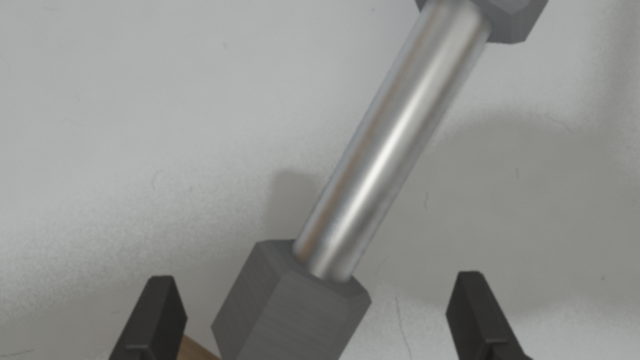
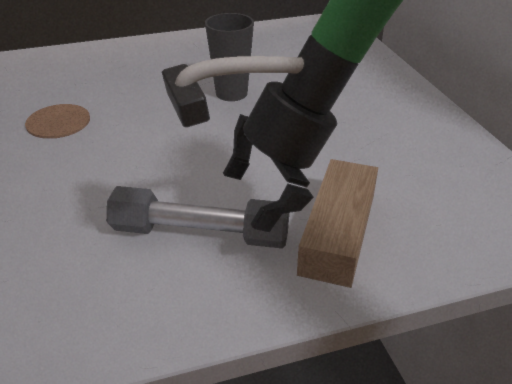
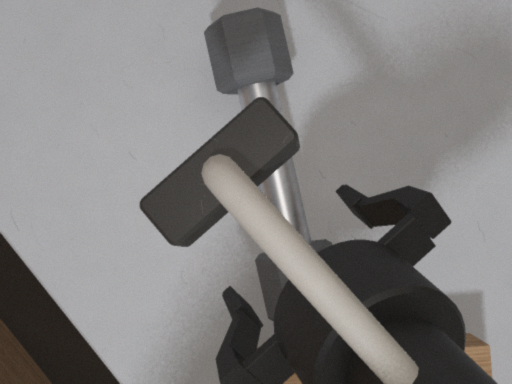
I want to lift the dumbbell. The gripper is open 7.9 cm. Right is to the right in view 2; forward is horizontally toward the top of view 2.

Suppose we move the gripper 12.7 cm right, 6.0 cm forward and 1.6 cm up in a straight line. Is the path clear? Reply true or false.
true
